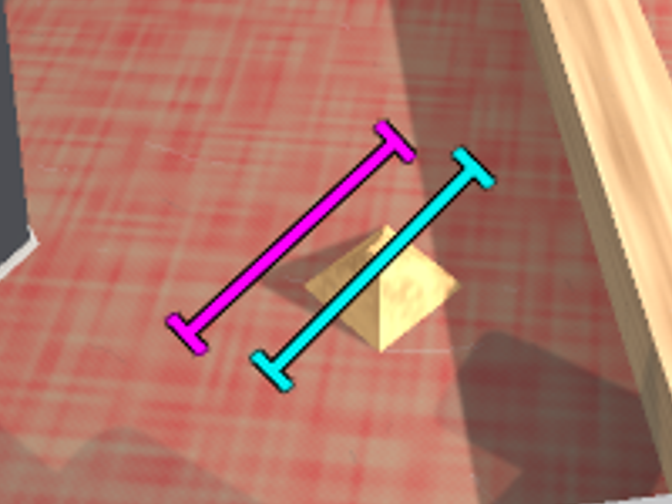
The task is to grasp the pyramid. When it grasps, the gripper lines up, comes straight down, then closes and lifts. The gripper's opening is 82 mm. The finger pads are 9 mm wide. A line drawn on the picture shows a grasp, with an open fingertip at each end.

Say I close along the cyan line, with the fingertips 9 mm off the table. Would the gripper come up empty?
Yes
